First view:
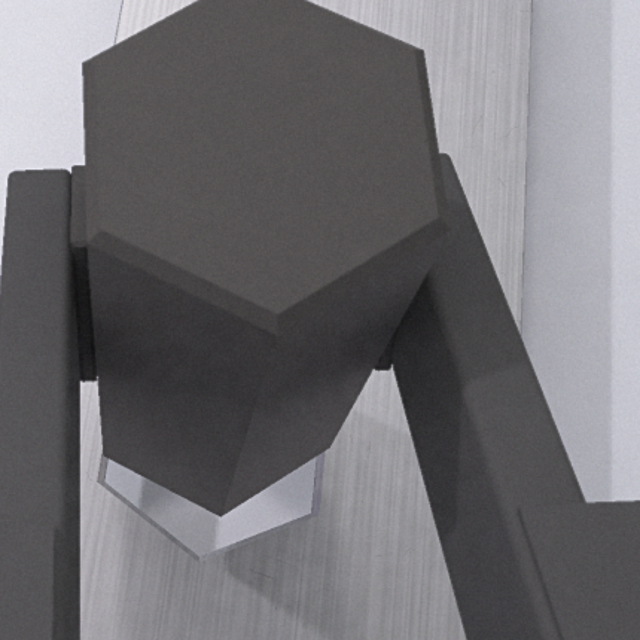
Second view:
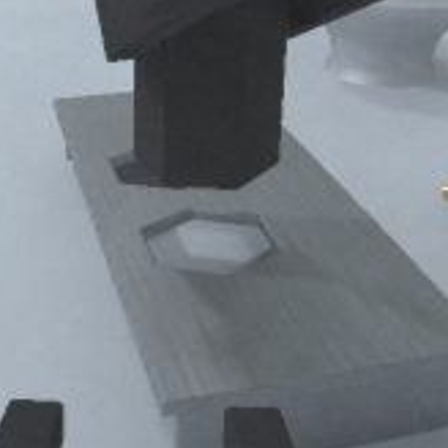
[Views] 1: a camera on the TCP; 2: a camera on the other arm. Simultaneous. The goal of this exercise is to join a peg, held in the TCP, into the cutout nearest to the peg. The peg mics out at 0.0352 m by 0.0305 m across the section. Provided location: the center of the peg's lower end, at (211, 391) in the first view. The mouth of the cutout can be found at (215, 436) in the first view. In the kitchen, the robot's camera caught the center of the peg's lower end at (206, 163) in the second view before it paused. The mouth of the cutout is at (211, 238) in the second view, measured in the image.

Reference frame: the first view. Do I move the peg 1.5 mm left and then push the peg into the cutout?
No. That move goes the wrong way. Turn the peg 11 deg clockwise, as seen from its top. Shift the peg 1.5 mm right. Then slide it straight in.
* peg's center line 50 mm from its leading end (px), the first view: (240, 245)
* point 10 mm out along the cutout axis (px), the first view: (218, 416)
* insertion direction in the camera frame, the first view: [0.03, 0.41, 0.91]
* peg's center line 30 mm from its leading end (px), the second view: (209, 45)
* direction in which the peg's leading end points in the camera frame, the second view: [-0.01, 0.87, 0.49]
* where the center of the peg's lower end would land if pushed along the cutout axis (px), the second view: (205, 239)
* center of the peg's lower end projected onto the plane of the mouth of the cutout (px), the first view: (205, 436)

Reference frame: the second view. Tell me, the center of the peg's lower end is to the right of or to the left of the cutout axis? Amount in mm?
left, 1.4 mm

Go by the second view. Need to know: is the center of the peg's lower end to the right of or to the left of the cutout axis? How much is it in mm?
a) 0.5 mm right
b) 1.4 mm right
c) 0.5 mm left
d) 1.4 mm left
d
